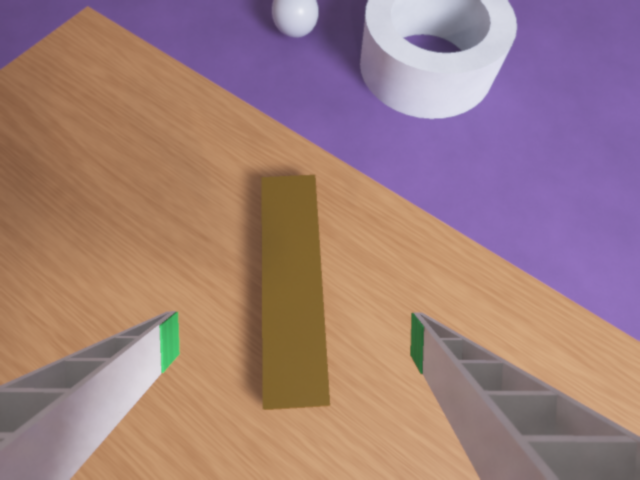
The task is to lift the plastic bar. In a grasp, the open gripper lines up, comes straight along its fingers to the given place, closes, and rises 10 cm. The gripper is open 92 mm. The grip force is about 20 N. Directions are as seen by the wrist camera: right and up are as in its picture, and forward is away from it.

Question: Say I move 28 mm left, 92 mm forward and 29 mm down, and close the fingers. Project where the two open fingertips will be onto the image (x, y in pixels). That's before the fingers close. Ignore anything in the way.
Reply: (183, 346) and (332, 347)

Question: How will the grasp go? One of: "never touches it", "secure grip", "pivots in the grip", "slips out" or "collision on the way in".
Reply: secure grip
